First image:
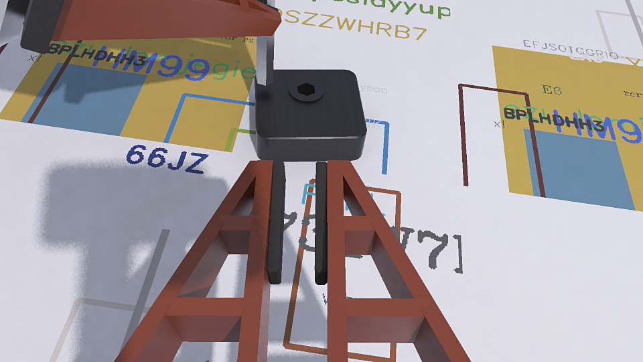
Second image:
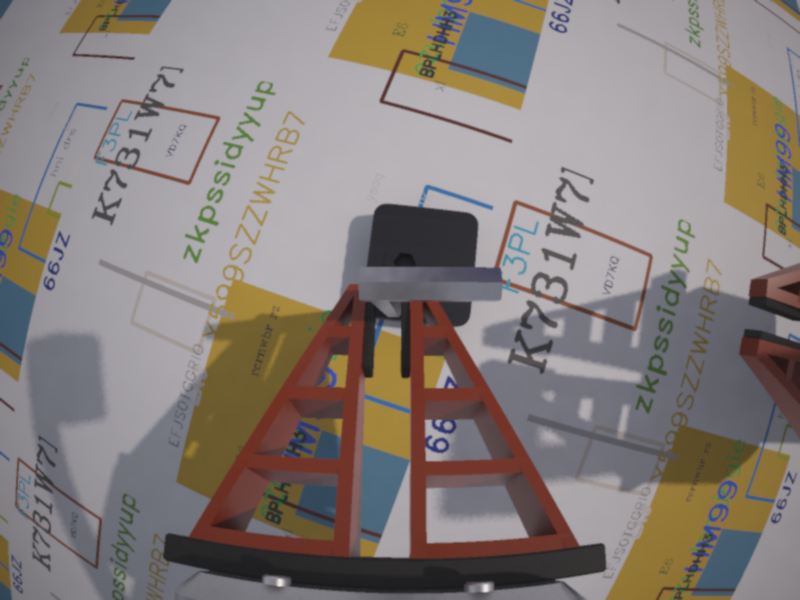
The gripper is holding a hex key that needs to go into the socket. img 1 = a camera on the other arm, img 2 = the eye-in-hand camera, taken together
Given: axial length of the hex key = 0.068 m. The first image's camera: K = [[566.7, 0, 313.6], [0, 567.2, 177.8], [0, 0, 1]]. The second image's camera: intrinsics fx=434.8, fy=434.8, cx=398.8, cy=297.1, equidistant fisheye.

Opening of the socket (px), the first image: (306, 88)
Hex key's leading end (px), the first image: (264, 80)
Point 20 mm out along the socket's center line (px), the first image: (310, 47)
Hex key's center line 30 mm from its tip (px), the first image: (265, 13)
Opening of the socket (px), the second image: (404, 262)
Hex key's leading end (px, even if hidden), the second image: (393, 308)
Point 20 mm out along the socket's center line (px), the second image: (404, 251)
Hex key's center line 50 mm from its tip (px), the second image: (384, 292)
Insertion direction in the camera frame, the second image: [0.02, 0.09, 1.00]
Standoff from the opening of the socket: 3 mm
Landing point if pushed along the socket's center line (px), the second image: (394, 308)
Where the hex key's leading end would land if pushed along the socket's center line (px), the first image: (264, 85)

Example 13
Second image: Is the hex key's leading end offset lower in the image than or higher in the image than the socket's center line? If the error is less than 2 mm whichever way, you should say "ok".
Lower

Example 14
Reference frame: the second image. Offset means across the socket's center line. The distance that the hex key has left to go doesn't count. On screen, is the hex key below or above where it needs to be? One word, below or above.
below

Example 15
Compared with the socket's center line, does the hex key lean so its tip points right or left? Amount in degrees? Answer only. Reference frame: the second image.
Right, 1°

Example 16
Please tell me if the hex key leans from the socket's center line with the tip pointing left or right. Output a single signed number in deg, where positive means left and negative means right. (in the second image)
-1

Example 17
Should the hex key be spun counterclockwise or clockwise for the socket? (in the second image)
Clockwise

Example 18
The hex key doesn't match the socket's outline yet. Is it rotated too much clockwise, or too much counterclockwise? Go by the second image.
It's rotated too much counterclockwise.

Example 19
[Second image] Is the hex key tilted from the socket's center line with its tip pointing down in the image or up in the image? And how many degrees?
0°

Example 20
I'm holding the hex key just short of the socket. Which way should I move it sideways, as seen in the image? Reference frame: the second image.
Right.

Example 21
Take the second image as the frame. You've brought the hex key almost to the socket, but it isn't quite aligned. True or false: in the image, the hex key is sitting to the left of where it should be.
True

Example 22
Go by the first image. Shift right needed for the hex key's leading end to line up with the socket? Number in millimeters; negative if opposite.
16

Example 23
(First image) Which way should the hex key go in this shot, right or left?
It should go right.
